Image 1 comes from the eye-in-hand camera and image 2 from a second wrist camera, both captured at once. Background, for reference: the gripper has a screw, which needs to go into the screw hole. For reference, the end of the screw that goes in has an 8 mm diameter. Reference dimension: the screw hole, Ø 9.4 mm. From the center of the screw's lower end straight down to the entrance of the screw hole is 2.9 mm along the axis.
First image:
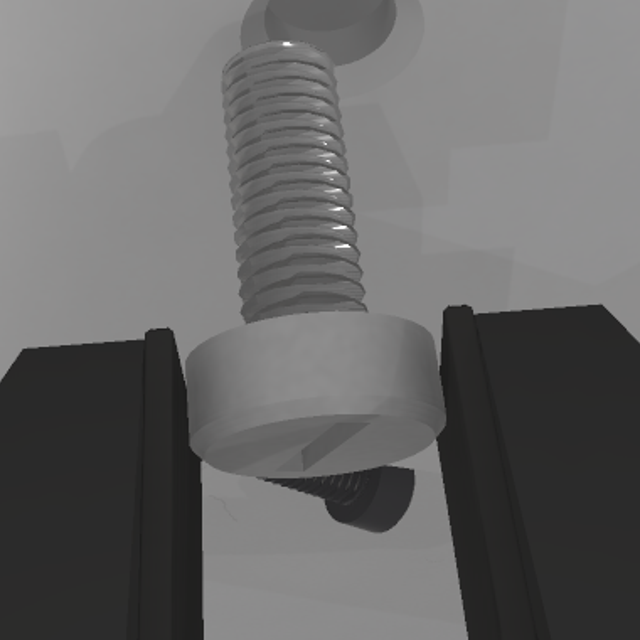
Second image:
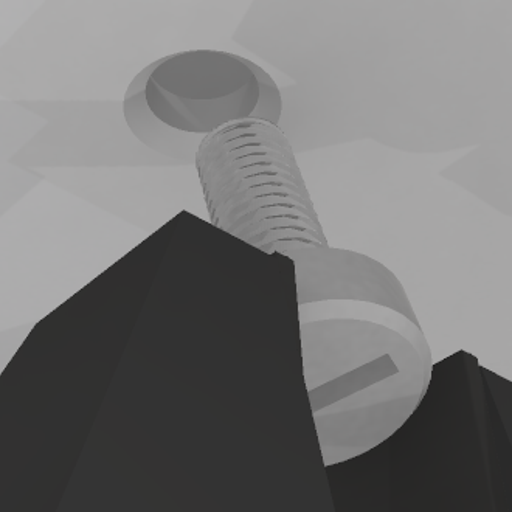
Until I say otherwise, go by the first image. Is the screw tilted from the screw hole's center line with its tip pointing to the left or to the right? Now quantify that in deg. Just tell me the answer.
left, 1°
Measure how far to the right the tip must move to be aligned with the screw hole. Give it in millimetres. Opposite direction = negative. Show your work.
Tip at [276, 69], screw hole at [332, 34]
Gap along the axis ≈ 2.9 mm
Pushed straight in, it lands at [274, 42]
Its miss has a component of 57.9 px to the left
Scale that way ≈ 14.25 px/mm
Offset = 57.9 / 14.25 = 4.1 mm
=> +4.1
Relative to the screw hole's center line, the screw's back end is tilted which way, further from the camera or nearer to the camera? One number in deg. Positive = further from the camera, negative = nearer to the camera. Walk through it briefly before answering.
Tip at [276, 69]
20 mm back along its center line: [307, 344]
If it were straight, that would be at [295, 305]
The difference has a component of 48.7 px further from the camera
At about 9.7 px/mm, that's 48.7 / 9.7 = 5.0 mm
Its back end leans asin(5.0 / 20) = 14° that way, so its tip points nearer to the camera
=> +14
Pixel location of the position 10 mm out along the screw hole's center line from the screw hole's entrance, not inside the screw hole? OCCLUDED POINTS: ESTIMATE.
[345, 136]
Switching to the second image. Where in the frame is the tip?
[242, 154]
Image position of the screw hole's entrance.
[202, 108]
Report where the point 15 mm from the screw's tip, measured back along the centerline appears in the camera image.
[280, 276]
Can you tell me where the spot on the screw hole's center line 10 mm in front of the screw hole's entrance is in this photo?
[203, 202]
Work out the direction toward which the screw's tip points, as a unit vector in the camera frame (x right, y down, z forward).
[-0.16, -0.58, 0.80]
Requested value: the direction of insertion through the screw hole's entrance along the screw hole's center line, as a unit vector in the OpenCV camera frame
[-0.02, -0.75, 0.66]
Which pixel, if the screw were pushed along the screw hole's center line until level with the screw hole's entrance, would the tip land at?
[241, 129]
